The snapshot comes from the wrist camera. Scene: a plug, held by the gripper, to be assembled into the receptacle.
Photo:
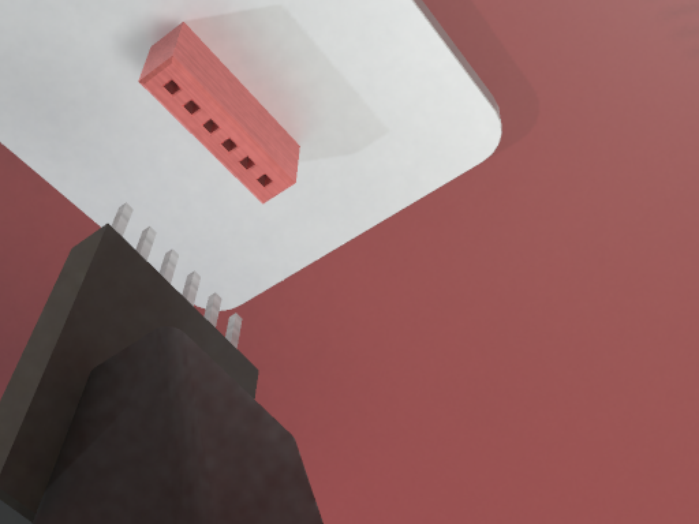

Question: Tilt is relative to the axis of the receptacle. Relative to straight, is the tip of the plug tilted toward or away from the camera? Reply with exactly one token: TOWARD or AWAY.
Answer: AWAY
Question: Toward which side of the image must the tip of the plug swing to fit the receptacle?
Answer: Left
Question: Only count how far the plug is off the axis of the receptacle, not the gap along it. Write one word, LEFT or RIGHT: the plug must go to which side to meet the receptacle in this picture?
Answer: RIGHT
